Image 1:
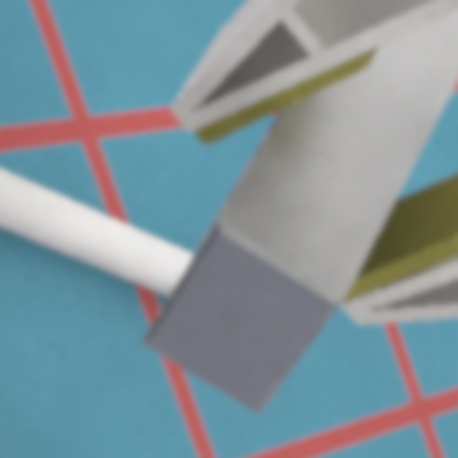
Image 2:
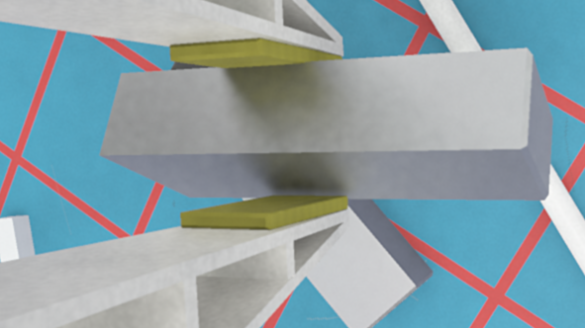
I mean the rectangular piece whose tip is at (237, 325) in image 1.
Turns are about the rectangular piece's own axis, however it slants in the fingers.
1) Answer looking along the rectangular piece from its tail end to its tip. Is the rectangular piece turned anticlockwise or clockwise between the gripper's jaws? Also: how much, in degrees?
23.4° clockwise

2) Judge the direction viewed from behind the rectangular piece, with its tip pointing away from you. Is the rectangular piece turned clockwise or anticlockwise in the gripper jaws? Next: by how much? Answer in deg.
23.4° clockwise

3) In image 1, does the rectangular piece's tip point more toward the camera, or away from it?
Toward

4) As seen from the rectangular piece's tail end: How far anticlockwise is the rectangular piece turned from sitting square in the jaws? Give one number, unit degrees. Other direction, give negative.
-23.4
